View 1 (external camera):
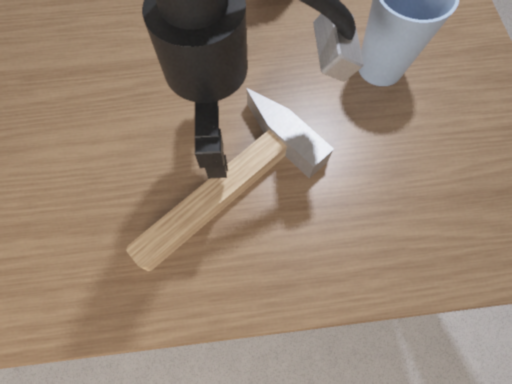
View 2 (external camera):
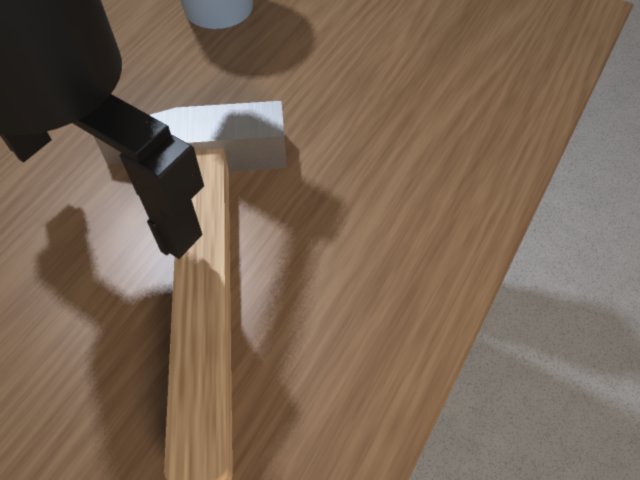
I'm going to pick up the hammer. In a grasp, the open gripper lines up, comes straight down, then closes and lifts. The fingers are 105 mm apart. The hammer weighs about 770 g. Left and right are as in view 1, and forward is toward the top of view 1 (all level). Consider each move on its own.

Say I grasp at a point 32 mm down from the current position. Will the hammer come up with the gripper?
No.

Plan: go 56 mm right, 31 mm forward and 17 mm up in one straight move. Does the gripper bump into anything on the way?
No.

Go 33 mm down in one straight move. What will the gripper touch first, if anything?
The hammer
